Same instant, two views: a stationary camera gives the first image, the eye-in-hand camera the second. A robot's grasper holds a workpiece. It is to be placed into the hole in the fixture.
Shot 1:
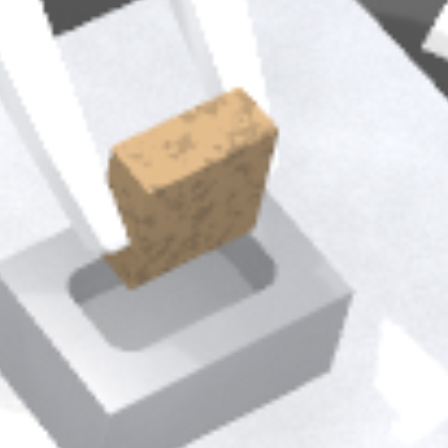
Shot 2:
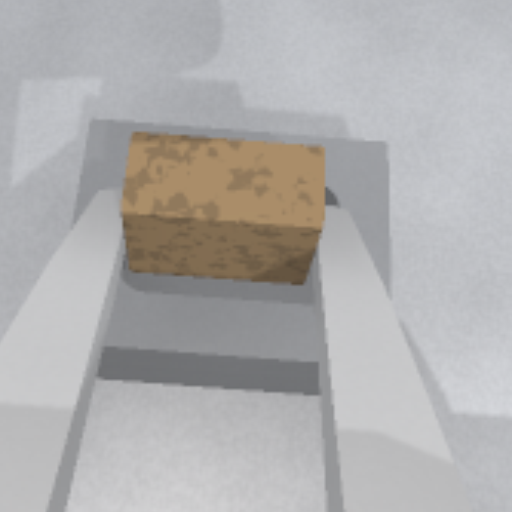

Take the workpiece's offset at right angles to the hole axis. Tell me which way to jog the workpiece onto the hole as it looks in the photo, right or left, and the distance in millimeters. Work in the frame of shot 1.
Right, 1 millimeter

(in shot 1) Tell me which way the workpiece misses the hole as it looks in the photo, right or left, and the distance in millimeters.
Left, 1 millimeter

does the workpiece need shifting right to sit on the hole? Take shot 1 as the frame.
yes

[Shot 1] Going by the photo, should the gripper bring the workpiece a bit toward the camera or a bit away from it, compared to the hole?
A bit toward the camera, 3 mm.
